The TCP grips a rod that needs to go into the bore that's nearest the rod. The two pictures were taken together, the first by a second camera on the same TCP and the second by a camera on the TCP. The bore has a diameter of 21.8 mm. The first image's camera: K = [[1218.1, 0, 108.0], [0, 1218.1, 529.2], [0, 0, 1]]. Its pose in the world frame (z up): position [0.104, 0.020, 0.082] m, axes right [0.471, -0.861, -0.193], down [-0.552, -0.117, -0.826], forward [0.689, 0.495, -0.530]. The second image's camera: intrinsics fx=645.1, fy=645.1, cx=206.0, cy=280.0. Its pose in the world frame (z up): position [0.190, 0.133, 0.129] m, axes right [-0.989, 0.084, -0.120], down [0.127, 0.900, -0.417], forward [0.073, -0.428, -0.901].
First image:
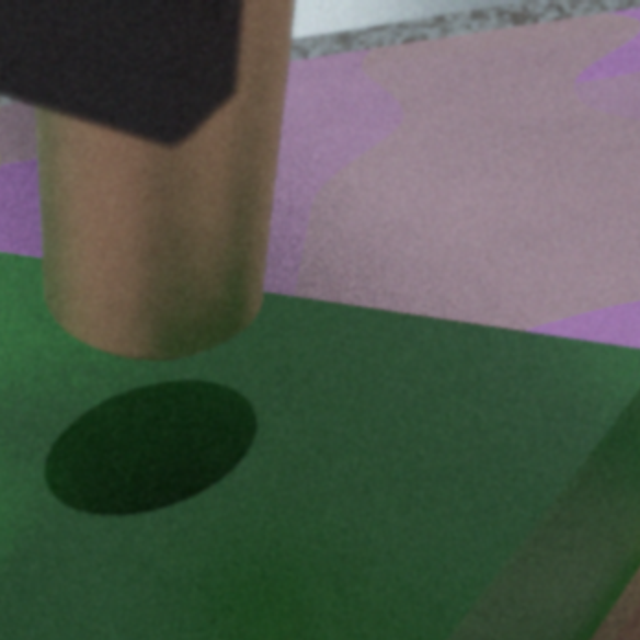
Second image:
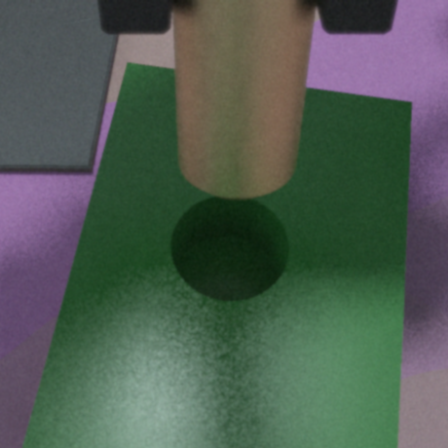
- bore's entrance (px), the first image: (148, 443)
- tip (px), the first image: (152, 306)
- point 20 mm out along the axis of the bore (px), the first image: (89, 265)
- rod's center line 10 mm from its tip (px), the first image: (155, 207)
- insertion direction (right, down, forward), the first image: [0.28, 0.75, 0.60]
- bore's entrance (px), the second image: (229, 246)
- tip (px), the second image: (236, 169)
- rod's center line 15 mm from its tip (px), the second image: (240, 87)
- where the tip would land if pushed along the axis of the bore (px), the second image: (231, 218)
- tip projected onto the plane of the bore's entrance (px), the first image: (196, 452)
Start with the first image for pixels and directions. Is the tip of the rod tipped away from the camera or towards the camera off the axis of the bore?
away
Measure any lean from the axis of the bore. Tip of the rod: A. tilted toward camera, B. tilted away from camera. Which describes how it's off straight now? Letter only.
B
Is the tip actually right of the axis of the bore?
yes
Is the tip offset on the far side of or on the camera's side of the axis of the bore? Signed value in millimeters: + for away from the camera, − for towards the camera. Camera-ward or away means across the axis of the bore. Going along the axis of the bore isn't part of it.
-4
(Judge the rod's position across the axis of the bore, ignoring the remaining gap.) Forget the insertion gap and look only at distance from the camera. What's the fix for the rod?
Move it away from the camera.
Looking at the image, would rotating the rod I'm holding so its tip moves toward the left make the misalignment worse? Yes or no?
Yes
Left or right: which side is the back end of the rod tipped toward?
Right
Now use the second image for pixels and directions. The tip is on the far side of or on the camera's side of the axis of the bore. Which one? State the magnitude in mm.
6 mm to the far side
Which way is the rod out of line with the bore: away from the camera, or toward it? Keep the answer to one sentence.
It is out of line away from the camera.
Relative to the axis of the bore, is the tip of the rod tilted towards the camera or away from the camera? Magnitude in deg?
18° towards
